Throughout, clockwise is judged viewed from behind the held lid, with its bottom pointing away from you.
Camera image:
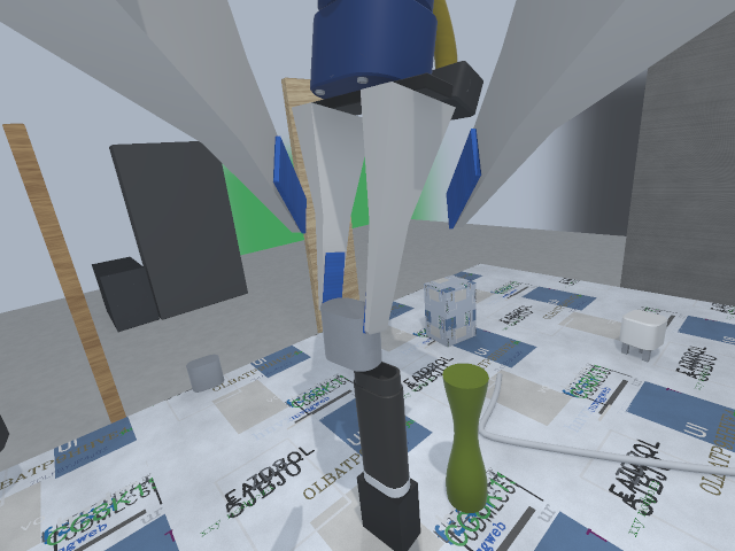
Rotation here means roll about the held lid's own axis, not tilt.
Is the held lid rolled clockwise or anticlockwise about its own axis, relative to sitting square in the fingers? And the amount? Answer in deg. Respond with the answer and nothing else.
anticlockwise, 10.5°
